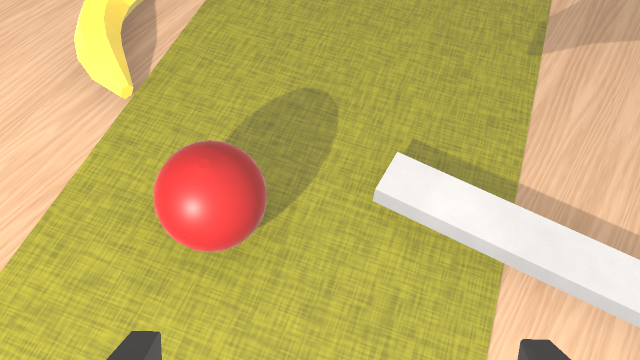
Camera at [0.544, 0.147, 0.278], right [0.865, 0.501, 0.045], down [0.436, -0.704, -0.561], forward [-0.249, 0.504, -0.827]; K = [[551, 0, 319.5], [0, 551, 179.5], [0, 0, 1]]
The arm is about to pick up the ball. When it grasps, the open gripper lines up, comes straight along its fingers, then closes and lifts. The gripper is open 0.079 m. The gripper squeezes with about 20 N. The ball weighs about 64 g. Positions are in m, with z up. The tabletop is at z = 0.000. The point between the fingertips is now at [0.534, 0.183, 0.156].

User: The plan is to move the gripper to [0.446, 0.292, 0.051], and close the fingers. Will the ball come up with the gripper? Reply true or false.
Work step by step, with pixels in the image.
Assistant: Open fingertips: [200, 144] and [353, 149]
Their height above the table: 0.051 m
Way in: a finger hits the ball at [193, 164].
Answer: false
